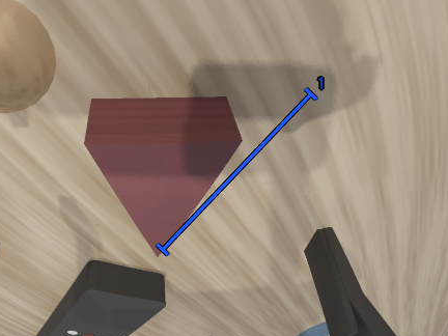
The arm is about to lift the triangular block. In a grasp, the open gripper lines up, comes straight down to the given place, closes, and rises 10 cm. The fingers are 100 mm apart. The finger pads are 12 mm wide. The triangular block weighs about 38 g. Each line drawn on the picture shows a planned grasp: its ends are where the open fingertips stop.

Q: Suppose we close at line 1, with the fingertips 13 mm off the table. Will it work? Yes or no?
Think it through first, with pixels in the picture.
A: Open fingertips: (162, 249) and (311, 94)
Way in: clear.
Between the pads: nothing. They close 3 mm to the side of it.
Answer: No
